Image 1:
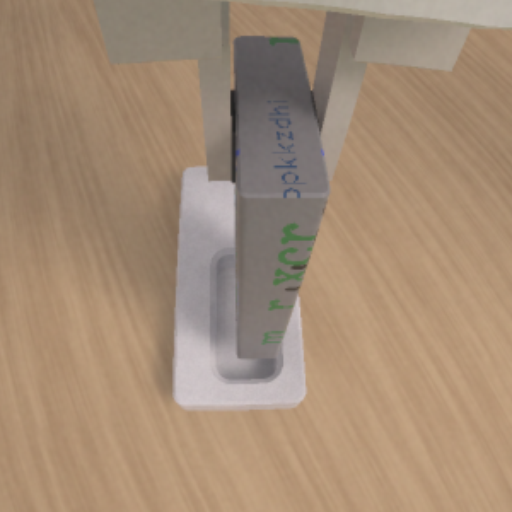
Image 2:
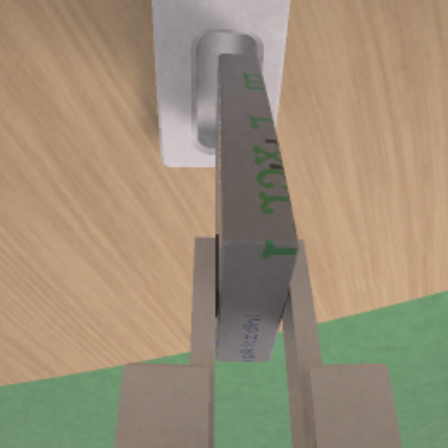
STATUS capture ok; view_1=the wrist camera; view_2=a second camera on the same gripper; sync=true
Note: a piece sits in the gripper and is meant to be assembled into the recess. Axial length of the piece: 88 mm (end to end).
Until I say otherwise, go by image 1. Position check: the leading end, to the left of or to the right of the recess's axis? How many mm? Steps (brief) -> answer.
Leading end at (255, 300), recess at (245, 311)
Gap along the axis ≈ 9.1 mm
Pushed straight in, it lands at (254, 310)
Its miss has a component of 8.8 px to the right
Scale that way ≈ 2.77 px/mm
Offset = 8.8 / 2.77 = 3.2 mm
Final answer: Right, 3.2 mm

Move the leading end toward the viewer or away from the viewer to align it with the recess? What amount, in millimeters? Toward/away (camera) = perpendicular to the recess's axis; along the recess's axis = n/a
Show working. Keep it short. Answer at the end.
Image 1: leading end at (255, 300), recess at (245, 311)
Image 2: leading end at (235, 107), recess at (225, 96)
Let g be the gap along the axis, d the offset away from image 1's camera, and s the offset to the right in image 1
s ≈ 3.2 mm
In image 1 it looks 3.8 mm out along the axis: 0.36 g + 0.93 d - 0.03 s = 3.8
In image 2 it looks 3.9 mm out along the axis: 0.44 g - 0.88 d + 0.17 s = 3.9
Solving: g = 9.0 mm, d = 0.7 mm
Final answer: Toward, 0.7 mm

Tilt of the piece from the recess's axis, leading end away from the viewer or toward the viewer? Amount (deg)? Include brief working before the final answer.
If it were straight, the piece would be seen about 22° from end-on
It's seen about 23° from end-on
Its rear end leans 23 - 22 = 1° away from the viewer, so its leading end points toward the viewer
Final answer: Toward, 1°

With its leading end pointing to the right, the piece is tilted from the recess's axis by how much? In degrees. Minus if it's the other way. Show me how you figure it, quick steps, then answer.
Leading end at (255, 300)
50 mm back along its center line: (263, 220)
If it were straight, that would be at (263, 220)
The difference has a component of 0.0 px to the left
At about 4.18 px/mm, that's 0.0 / 4.18 = 0.0 mm
Its rear end leans asin(0.0 / 50) = 0° that way
Final answer: 0
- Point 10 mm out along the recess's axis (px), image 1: (245, 300)
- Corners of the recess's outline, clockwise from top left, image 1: (215, 252), (270, 251), (278, 377), (215, 378)
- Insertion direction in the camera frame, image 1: [0.00, 0.46, 0.89]
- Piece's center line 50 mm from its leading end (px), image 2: (243, 195)
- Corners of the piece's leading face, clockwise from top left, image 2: (219, 54), (257, 55), (249, 154), (216, 153)
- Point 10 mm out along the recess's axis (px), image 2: (226, 108)
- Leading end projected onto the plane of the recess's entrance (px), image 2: (234, 96)
